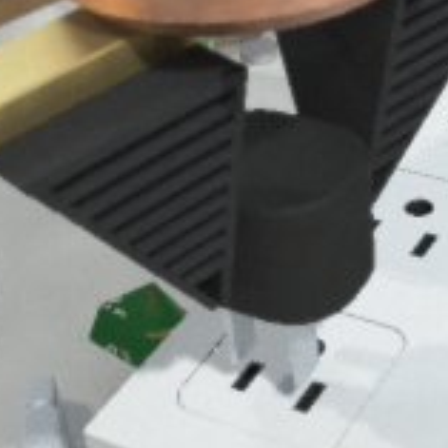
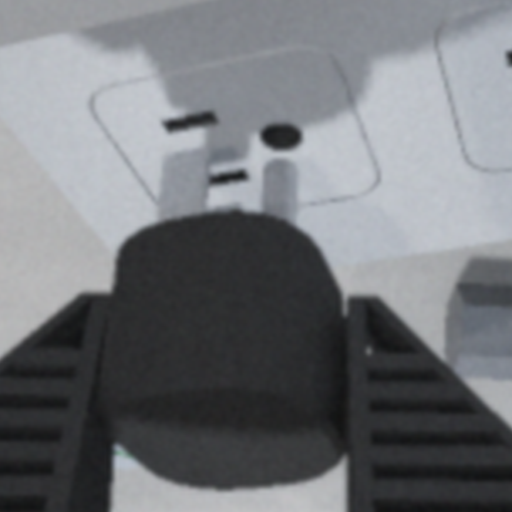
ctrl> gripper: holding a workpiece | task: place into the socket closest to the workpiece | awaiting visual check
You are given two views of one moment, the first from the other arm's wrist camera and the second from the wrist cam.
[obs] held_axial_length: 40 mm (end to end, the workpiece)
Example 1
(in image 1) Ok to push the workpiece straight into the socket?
Yes. It's lined up and straight, so guide it straight in.
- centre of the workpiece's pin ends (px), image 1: (289,346)
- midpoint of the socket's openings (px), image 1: (292,368)
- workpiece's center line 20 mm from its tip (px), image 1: (278,257)
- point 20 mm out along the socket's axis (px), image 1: (282,281)
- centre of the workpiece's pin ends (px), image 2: (240,173)
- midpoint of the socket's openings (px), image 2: (241,145)
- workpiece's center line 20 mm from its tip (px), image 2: (233,297)
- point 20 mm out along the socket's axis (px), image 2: (234,264)
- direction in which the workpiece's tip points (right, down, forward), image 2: [0.00, -0.86, 0.51]
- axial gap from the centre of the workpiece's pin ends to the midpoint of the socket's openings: 5.2 mm
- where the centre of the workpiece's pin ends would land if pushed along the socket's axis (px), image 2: (241,144)
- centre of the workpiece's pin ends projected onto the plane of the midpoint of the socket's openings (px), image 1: (292,368)
